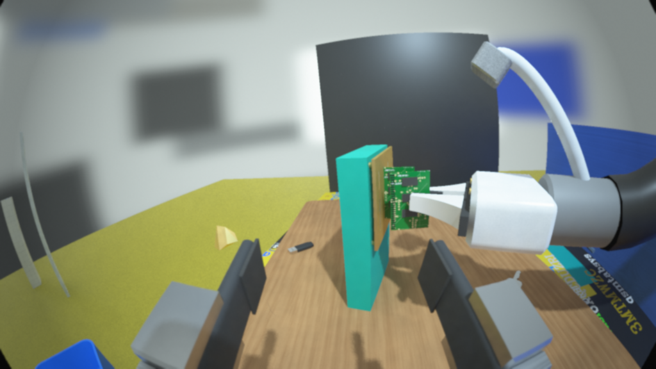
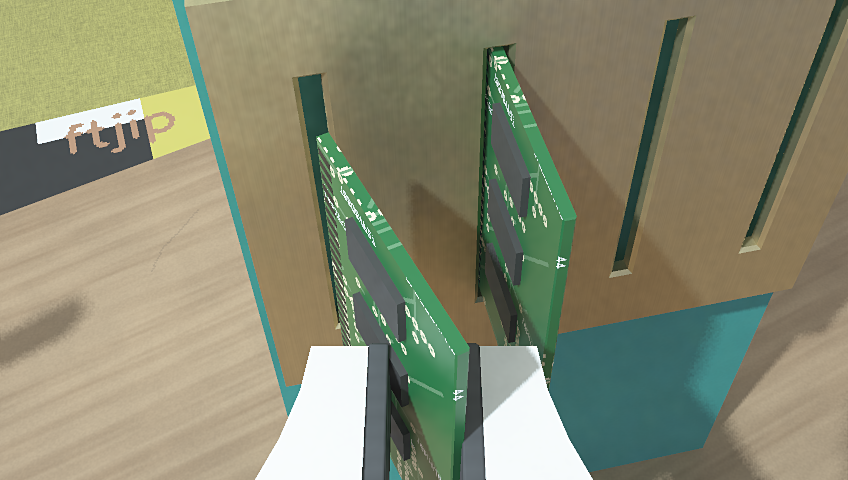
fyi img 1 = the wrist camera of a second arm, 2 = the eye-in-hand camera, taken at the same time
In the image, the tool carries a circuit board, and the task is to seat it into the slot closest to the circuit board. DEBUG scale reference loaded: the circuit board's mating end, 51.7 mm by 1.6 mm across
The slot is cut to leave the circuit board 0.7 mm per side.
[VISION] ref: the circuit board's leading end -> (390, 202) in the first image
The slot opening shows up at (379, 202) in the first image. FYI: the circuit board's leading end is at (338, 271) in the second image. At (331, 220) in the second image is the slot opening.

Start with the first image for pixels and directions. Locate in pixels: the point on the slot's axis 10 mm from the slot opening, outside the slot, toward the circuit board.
(391, 202)
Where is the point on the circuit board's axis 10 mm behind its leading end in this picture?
(401, 201)
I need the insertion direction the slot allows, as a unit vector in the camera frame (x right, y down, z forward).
[-0.91, 0.00, 0.42]
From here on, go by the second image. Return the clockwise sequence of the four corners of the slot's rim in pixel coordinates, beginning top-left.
(298, 80), (321, 77), (356, 323), (338, 326)
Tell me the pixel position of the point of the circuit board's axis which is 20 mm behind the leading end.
(401, 380)
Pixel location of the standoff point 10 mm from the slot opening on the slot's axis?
(341, 273)
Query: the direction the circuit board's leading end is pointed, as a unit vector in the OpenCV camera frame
[-0.45, -0.67, 0.59]
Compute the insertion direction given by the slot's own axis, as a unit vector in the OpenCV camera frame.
[-0.21, -0.74, 0.64]
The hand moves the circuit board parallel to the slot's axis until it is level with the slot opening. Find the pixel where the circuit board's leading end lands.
(328, 222)
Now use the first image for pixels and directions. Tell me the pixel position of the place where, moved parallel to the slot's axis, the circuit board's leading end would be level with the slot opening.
(379, 202)
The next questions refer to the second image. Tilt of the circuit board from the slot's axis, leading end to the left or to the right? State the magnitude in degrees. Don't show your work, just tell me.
15° left
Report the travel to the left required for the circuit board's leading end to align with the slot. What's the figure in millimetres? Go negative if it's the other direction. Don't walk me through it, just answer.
-0.4
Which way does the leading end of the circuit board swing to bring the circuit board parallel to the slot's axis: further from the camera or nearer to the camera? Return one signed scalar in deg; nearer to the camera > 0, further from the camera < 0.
0
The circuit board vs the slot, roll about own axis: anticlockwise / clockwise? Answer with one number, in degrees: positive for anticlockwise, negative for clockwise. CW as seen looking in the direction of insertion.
-1
